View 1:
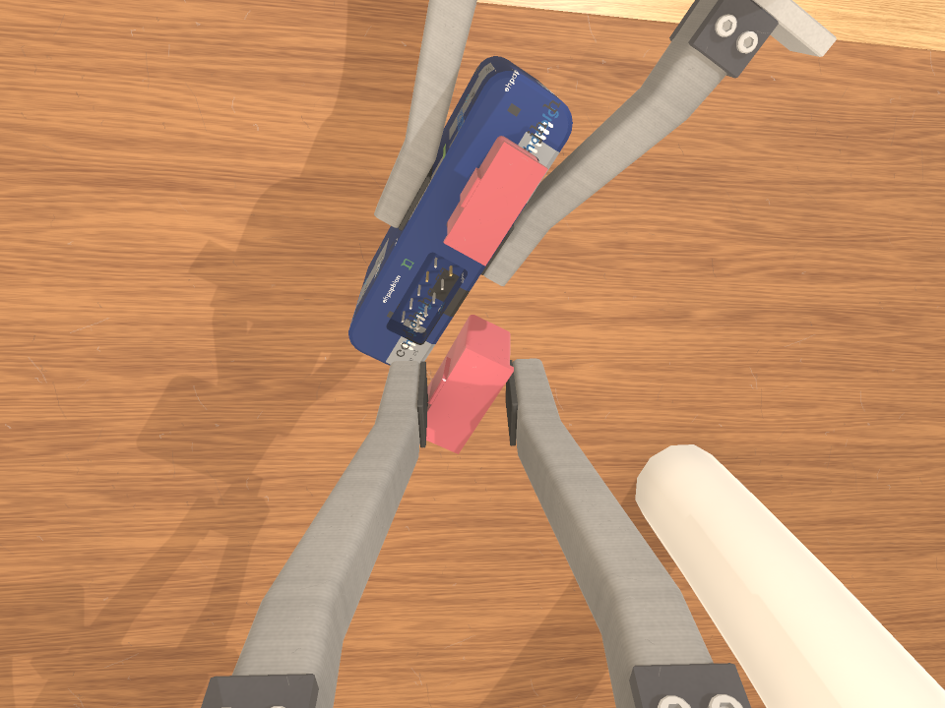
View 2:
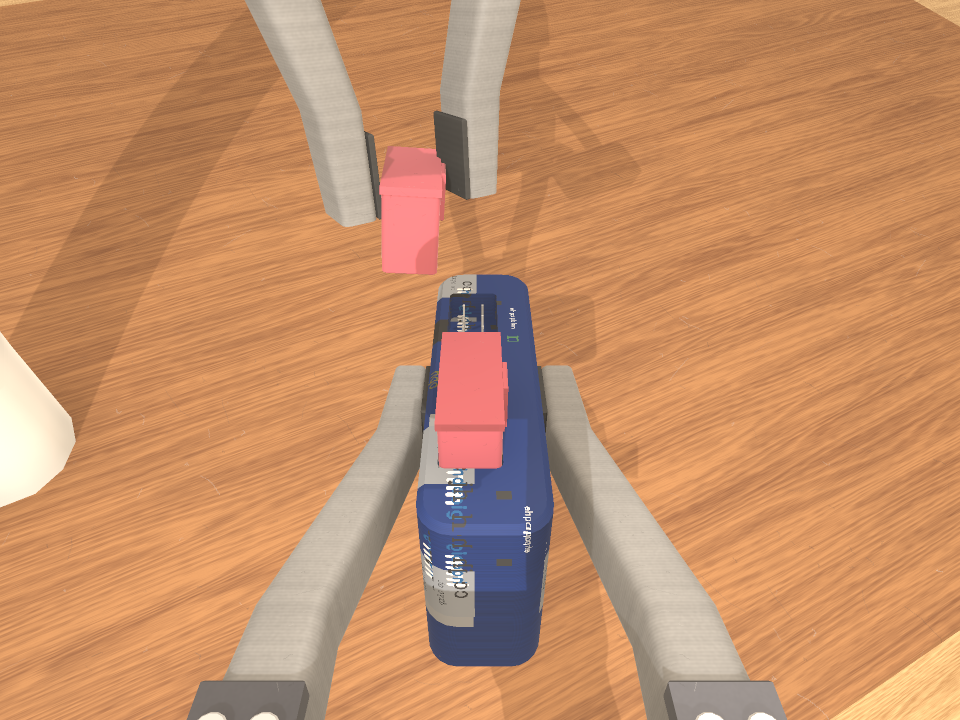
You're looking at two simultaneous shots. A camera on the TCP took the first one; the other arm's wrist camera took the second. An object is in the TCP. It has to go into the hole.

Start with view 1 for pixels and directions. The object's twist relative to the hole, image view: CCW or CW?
CCW
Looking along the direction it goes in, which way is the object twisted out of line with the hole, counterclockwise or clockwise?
It's twisted 4° counterclockwise out of line.
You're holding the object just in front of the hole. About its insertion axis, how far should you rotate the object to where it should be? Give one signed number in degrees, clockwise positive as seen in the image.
+4°
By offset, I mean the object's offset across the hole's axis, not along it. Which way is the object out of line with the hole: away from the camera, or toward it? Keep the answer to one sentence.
It is out of line away from the camera.
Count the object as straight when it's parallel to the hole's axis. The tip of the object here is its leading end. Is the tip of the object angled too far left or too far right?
Too far right
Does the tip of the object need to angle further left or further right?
Further left
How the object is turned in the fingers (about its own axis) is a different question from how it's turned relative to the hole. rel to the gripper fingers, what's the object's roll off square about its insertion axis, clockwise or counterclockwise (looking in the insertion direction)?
clockwise
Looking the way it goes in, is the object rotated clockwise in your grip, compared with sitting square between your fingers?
Yes
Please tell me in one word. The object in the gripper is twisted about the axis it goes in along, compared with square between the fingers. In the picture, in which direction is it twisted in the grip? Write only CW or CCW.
CW
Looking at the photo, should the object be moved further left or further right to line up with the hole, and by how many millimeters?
Further left, 14.0 mm
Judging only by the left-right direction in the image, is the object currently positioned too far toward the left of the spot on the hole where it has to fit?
No
